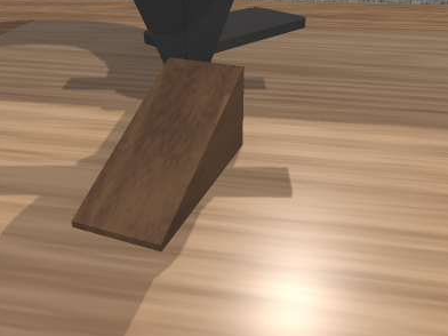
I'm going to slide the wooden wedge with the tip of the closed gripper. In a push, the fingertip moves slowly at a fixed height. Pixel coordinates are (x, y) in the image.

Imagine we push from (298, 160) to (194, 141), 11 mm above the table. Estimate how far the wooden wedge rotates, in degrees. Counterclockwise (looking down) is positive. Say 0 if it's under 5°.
25
